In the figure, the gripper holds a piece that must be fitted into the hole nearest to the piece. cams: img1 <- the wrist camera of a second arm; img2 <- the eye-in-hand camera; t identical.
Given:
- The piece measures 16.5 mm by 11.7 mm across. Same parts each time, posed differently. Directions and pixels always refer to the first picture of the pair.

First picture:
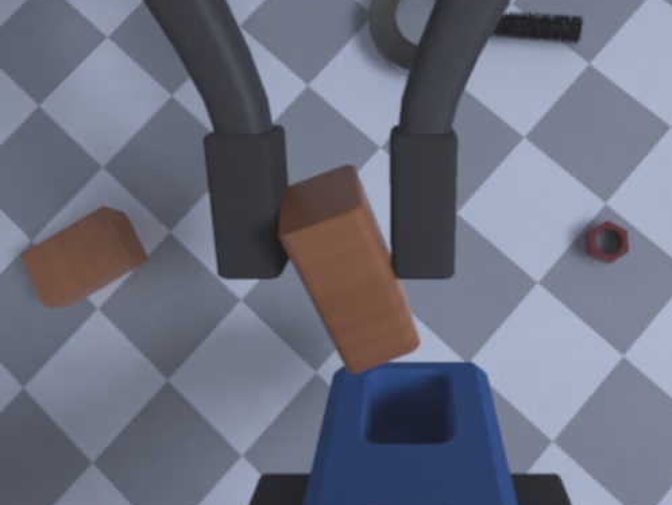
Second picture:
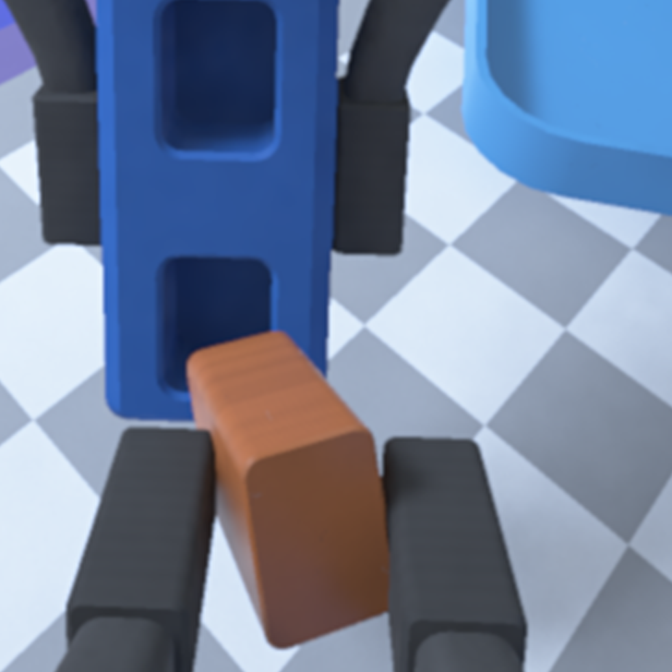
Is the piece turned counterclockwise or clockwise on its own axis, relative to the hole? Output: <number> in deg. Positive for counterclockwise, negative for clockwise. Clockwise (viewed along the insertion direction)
8.5
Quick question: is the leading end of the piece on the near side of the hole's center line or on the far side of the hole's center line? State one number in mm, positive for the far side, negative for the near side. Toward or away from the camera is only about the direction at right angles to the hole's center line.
3.6
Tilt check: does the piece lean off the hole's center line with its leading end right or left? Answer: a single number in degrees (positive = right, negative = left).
18.2
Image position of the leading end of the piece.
[378, 329]
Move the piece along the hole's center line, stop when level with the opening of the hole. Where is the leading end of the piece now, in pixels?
[379, 389]
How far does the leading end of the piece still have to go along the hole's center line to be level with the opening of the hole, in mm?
11.0 mm

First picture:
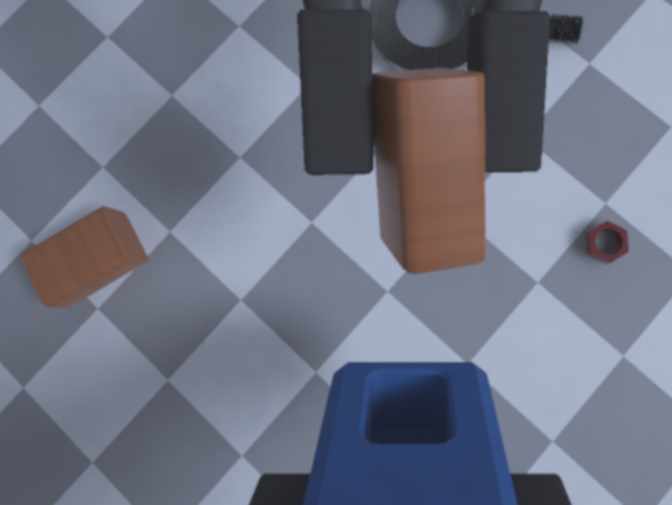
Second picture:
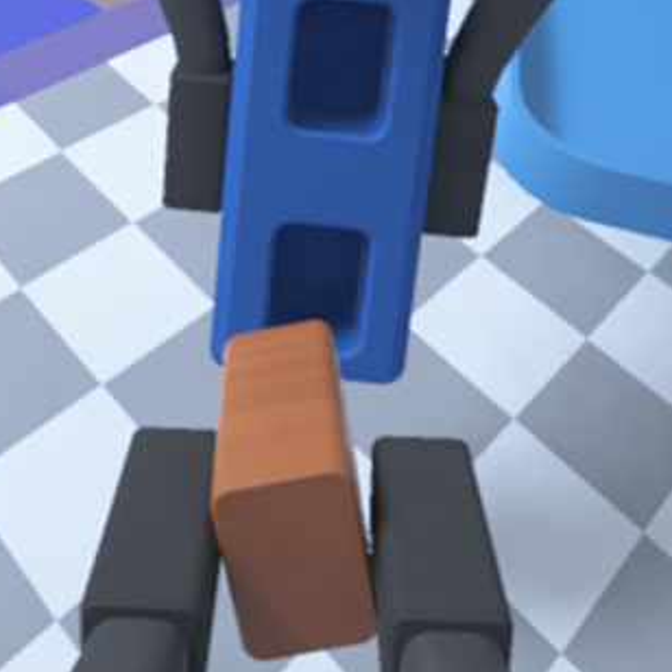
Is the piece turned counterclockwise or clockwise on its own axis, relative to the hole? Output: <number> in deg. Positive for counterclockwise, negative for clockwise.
16.0
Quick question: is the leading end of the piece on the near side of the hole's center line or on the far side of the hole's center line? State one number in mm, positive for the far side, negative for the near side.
0.3
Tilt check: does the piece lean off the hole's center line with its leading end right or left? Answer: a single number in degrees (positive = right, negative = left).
2.7
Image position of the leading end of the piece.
[429, 249]
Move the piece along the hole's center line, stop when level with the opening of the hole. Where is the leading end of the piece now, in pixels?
[428, 401]
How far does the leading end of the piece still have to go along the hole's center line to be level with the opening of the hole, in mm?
25.7 mm

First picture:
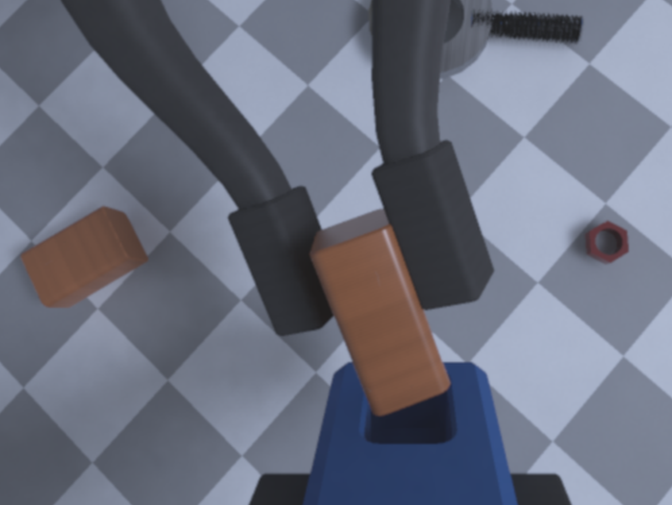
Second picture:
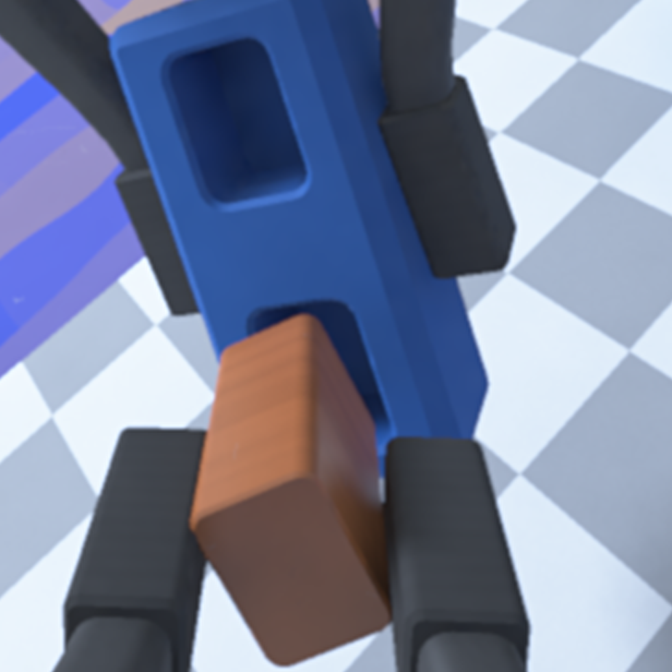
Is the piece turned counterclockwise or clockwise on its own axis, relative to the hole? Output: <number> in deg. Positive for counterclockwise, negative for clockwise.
7.3
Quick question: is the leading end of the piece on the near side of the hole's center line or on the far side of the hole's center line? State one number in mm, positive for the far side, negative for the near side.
-1.8
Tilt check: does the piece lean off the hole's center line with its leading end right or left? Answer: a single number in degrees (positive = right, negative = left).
19.2
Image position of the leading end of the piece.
[407, 378]
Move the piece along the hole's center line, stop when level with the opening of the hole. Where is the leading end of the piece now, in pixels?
[407, 409]
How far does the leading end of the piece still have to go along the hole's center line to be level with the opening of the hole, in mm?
5.5 mm
